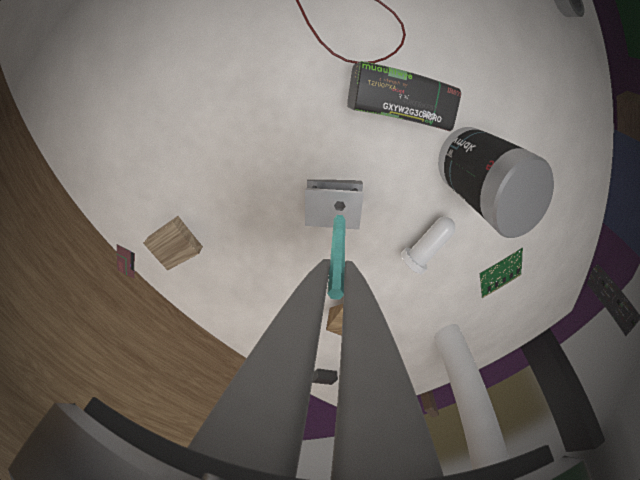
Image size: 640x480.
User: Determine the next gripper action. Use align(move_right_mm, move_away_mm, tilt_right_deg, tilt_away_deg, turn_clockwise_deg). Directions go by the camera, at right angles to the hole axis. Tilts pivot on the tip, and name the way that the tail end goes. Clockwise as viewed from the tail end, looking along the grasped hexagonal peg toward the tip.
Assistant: align(-0.2, -0.1, 0, 0, 0)
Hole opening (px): [339, 206]
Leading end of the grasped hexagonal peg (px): [339, 219]
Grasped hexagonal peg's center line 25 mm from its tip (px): [338, 238]
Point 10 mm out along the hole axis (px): [339, 211]
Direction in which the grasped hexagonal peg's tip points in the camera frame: [0.09, -0.56, 0.82]
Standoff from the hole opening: 21.2 mm
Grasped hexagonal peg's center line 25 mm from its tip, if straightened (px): [338, 238]
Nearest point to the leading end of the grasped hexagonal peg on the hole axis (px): [339, 219]
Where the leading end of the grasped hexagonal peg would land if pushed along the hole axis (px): [340, 206]
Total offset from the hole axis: 0.2 mm
